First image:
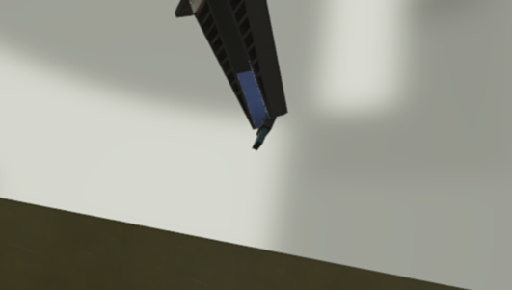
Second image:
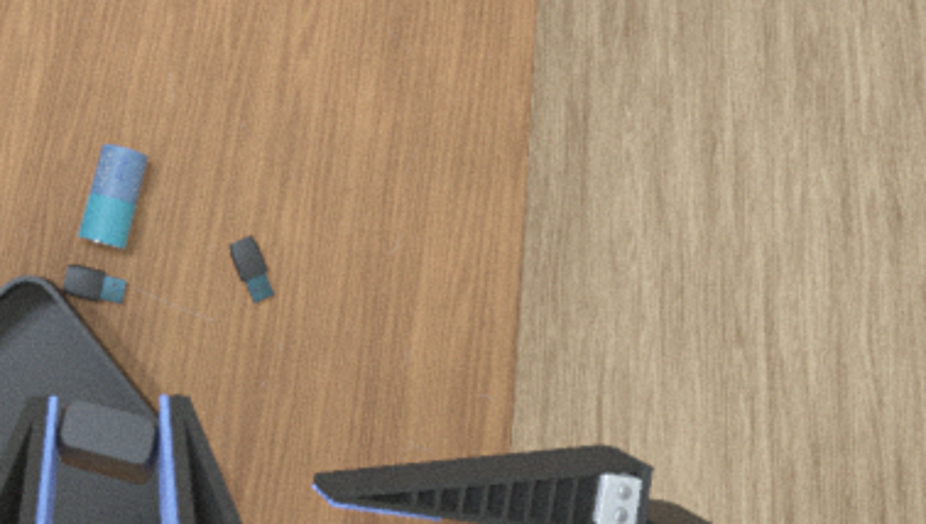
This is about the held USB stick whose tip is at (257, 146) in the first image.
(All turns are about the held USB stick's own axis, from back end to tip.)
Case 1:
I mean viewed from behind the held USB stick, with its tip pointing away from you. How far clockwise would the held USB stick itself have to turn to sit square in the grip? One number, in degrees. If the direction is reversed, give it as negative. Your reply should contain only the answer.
-14
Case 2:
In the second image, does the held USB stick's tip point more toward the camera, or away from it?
away
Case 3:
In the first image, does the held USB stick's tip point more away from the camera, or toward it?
toward
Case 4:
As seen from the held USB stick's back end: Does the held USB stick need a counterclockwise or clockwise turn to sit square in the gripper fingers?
counterclockwise
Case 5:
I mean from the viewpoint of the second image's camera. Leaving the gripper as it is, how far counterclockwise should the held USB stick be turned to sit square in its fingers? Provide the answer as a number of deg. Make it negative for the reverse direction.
+14
